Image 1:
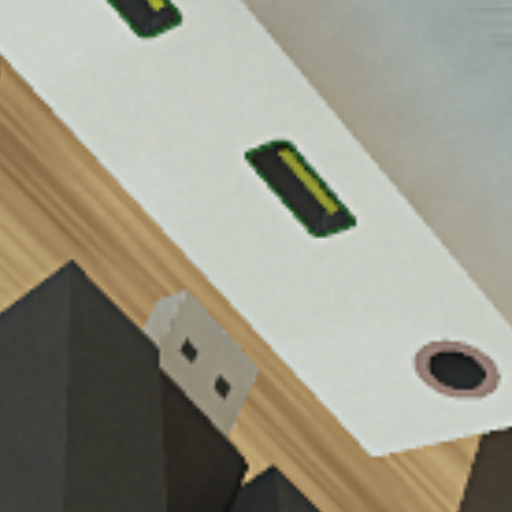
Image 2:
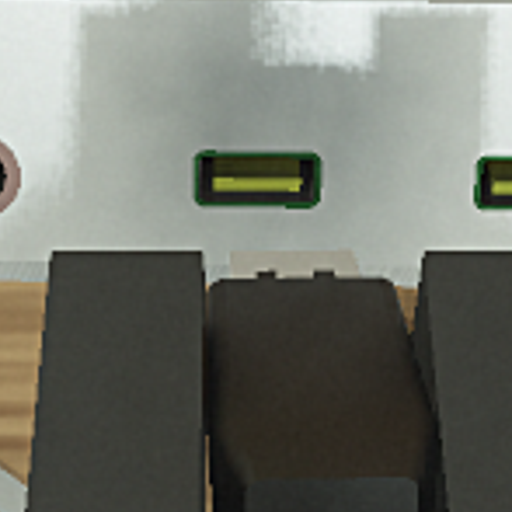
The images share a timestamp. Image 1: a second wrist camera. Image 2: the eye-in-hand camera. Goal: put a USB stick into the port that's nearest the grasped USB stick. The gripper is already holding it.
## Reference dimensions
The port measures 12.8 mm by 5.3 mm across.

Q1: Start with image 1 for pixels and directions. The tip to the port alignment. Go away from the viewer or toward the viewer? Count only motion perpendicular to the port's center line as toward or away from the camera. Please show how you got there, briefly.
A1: Image 1: tip at (209, 334), port at (300, 189)
Image 2: tip at (291, 271), port at (257, 179)
Let g be the gap along the axis, d the offset away from image 1's camera, and s the offset to the right in image 1
s ≈ -2.6 mm
In image 1 it looks 16.9 mm out along the axis: 0.73 g + 0.68 d + 0.01 s = 16.9
In image 2 it looks 8.8 mm out along the axis: 0.36 g - 0.79 d + 0.49 s = 8.8
Solving: g = 24.6 mm, d = -1.5 mm
Answer: away
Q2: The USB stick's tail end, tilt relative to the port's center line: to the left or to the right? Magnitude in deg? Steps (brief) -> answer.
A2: Tip at (209, 334)
10 mm back along its center line: (174, 405)
If it were straight, that would be at (176, 408)
The difference has a component of 2.8 px to the left
At about 10.26 px/mm, that's 2.8 / 10.26 = 0.3 mm
Its tail end leans asin(0.3 / 10) = 2° that way, so its tip points to the right
Answer: 2° left
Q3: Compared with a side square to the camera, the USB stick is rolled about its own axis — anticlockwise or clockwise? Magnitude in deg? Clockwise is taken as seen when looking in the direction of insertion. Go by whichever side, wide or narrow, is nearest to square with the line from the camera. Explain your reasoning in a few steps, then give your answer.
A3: Across its tip, its midline runs from (172, 293) to (245, 373)
Square to the camera, that would run from (156, 307) to (263, 360)
So it's rolled about 32° clockwise
Answer: 32° clockwise
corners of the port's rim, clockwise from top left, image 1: (248, 156), (284, 141), (353, 222), (316, 235)
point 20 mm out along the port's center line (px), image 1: (243, 319)
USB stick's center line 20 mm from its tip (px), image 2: (307, 371)
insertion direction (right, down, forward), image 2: [0.00, -0.34, 0.94]
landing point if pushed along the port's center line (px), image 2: (284, 177)
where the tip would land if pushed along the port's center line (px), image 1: (283, 171)
